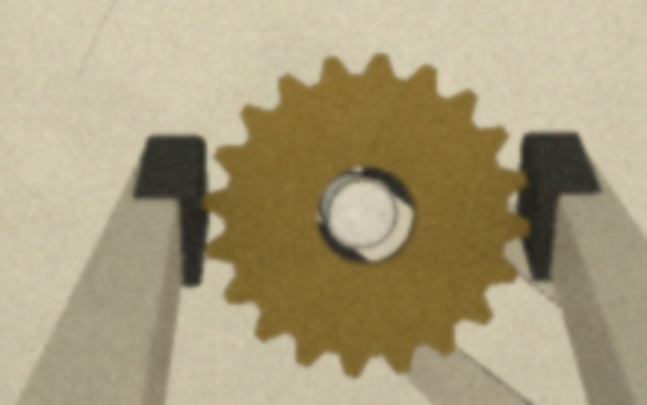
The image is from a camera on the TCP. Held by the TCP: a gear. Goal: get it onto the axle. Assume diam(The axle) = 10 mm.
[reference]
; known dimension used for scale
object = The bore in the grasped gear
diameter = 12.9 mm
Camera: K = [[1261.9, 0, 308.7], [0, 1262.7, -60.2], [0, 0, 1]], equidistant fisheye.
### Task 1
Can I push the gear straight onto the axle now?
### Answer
Yes. It's lined up and straight, so push it straight on.

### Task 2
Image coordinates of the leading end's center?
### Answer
[364, 214]

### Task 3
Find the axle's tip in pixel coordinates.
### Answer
[362, 213]

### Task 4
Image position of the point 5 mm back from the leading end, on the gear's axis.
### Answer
[366, 215]

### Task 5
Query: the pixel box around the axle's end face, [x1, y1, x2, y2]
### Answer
[331, 182, 393, 244]

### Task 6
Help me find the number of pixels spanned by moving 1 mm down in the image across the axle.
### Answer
7.2

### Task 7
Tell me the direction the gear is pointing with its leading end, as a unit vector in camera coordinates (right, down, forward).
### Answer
[-0.01, 0.18, 0.98]

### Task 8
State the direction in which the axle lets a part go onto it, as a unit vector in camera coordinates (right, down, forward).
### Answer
[0.00, 0.18, 0.98]

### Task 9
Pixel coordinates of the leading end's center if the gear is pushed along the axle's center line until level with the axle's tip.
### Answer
[362, 212]
